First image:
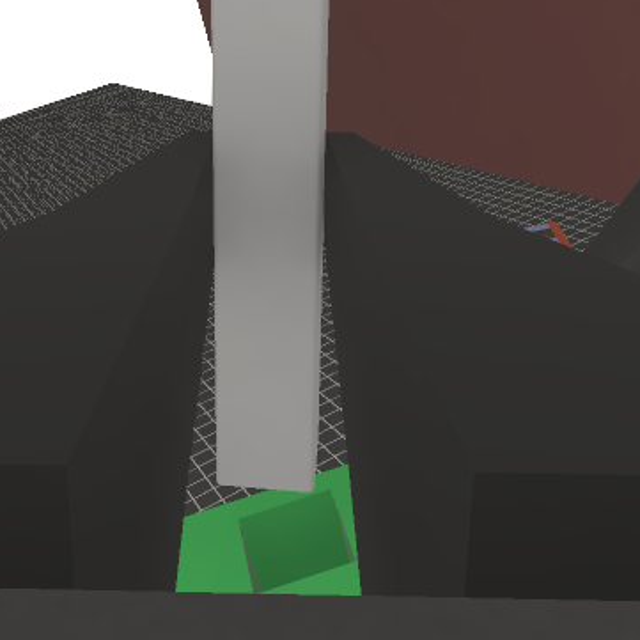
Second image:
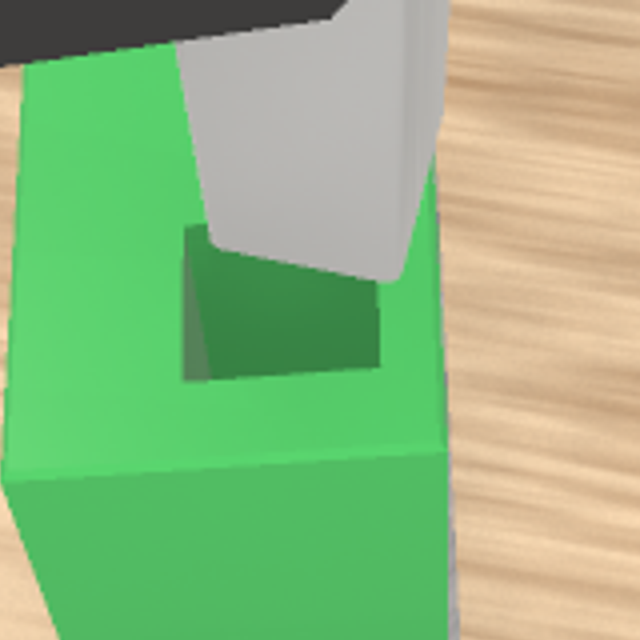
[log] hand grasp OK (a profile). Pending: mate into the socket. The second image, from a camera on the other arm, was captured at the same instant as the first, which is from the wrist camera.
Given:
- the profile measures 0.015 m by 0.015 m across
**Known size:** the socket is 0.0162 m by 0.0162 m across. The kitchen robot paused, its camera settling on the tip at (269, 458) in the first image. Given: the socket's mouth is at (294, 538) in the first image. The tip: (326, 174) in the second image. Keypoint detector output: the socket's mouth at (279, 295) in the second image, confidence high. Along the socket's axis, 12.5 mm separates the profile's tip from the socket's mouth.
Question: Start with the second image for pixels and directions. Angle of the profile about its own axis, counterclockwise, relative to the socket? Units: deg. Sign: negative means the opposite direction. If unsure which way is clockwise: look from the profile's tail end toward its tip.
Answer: -16
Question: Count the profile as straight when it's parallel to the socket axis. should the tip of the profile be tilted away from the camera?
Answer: no
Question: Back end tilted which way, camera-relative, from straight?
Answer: Toward the camera.
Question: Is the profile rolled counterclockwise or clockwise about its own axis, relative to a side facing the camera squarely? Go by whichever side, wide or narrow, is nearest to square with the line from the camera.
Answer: Clockwise
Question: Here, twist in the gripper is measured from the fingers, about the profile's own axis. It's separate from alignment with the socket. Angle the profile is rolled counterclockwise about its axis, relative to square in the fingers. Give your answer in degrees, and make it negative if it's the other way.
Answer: -6
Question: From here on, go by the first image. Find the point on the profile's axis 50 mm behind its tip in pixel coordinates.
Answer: (271, 159)
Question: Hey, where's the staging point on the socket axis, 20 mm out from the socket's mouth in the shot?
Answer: (264, 438)
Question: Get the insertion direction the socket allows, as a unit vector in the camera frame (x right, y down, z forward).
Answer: [0.25, 0.92, 0.32]
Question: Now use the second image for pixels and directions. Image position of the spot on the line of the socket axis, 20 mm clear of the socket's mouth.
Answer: (256, 103)
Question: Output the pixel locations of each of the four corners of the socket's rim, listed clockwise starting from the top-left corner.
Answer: (183, 225), (375, 209), (381, 368), (181, 382)
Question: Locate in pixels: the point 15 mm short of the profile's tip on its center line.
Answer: (320, 55)
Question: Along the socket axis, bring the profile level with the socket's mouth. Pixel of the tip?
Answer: (335, 289)
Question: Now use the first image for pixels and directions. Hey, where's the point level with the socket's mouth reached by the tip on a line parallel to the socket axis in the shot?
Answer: (287, 518)
